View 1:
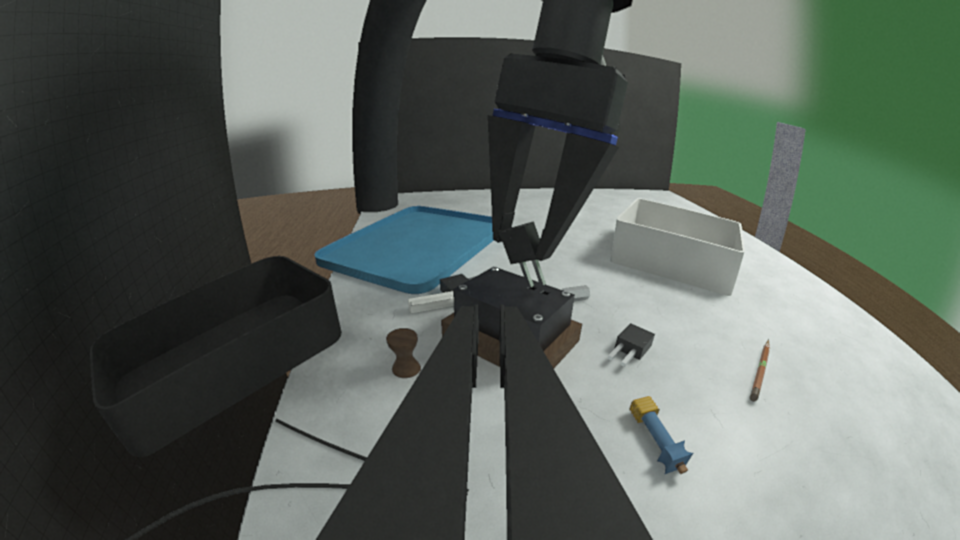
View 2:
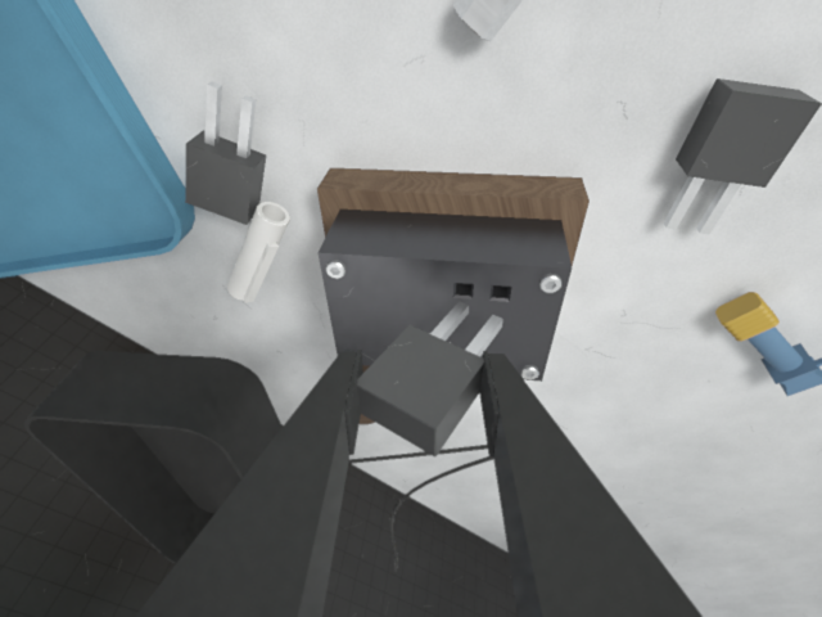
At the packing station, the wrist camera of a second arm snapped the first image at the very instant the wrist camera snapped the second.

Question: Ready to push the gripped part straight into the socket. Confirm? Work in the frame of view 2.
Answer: Not yet. Swing the gripped part's rear end 26 deg to the right, pivoting on its tip. Shift the gripped part 4.2 mm nearer to the camera. Then guide it straight in.
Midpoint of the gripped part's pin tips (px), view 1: [536, 285]
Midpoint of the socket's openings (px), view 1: [539, 290]
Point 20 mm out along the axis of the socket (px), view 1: [541, 267]
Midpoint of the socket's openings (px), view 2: [481, 292]
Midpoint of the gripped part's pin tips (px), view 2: [480, 313]
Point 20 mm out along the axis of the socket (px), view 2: [480, 335]
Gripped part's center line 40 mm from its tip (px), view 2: [410, 399]
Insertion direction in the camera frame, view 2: [0.14, -0.66, 0.74]
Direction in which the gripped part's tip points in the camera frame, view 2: [0.56, -0.57, 0.61]
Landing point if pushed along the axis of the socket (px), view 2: [480, 302]
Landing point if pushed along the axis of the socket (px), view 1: [536, 292]
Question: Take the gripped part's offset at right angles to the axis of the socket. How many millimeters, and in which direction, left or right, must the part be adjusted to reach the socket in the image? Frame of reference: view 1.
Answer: 2.1 mm, right
